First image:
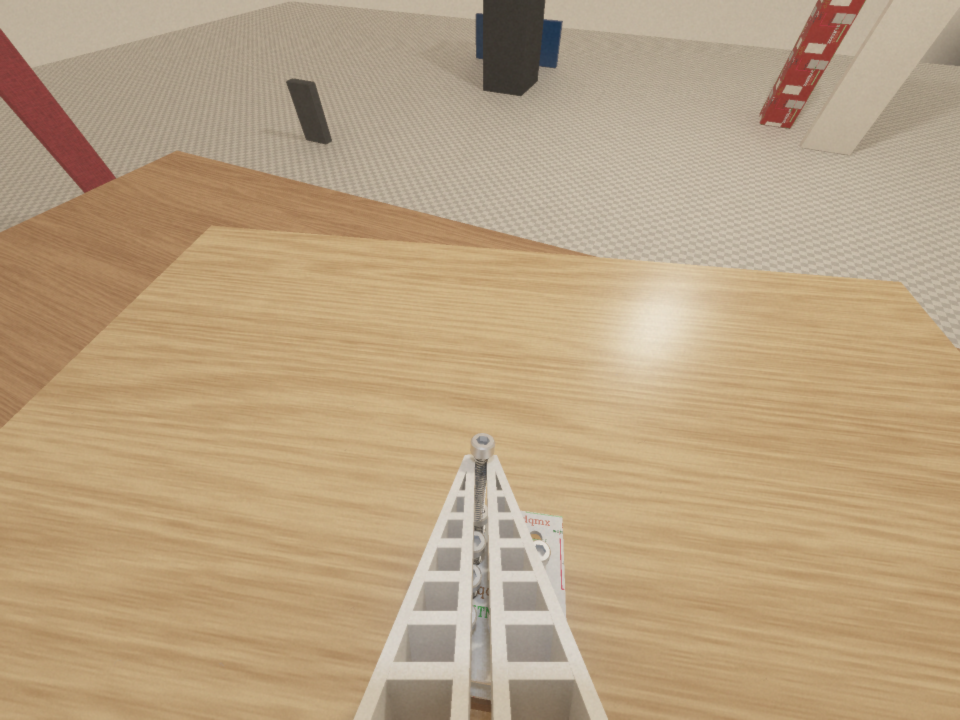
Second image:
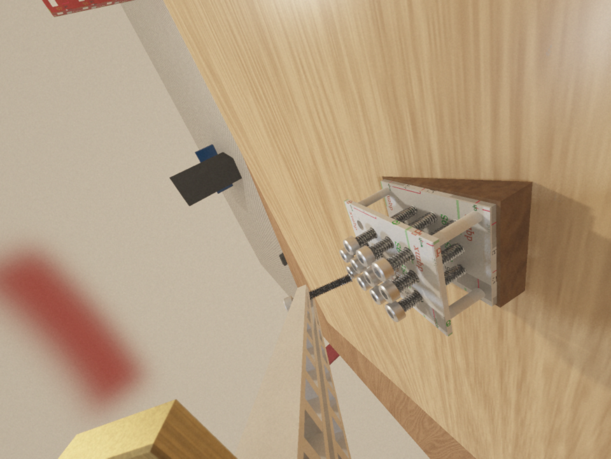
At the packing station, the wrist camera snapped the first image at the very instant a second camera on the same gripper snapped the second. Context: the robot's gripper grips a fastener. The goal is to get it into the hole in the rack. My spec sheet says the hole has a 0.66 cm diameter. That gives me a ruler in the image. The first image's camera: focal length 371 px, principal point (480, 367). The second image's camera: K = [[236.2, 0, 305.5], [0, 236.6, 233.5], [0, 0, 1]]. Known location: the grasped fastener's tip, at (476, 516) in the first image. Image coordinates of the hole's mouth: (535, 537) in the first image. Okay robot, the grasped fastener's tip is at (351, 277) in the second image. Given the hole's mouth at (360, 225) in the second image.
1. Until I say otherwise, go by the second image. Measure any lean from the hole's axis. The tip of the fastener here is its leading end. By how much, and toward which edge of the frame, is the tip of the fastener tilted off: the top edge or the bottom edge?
6.3° toward the bottom edge
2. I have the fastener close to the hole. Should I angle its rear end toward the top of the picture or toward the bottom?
Bottom
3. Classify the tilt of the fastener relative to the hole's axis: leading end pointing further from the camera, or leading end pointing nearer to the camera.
nearer
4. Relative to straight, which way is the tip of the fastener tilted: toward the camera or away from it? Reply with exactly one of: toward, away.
toward
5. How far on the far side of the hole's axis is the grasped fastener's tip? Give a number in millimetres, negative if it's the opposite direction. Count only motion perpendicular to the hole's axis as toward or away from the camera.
14
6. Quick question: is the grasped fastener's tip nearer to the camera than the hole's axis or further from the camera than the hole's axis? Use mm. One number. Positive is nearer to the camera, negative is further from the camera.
-14
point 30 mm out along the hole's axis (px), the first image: (544, 503)
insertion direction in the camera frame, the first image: [-0.03, 0.77, 0.64]
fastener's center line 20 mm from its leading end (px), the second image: (321, 290)
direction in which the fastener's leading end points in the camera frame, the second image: [0.92, -0.40, 0.00]
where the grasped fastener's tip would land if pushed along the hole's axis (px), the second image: (374, 263)
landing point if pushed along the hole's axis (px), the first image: (475, 536)
